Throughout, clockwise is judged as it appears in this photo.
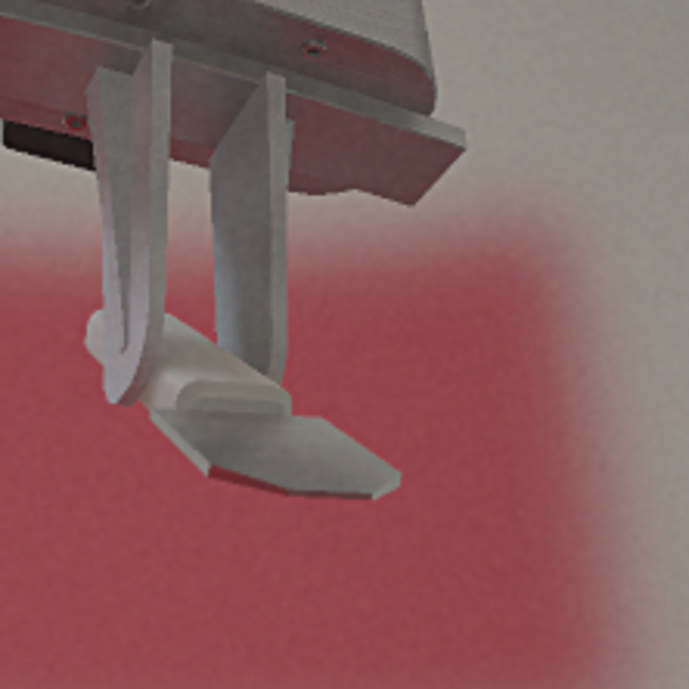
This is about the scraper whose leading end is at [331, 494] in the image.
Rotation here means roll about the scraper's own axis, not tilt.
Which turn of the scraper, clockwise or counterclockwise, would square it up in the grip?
Clockwise
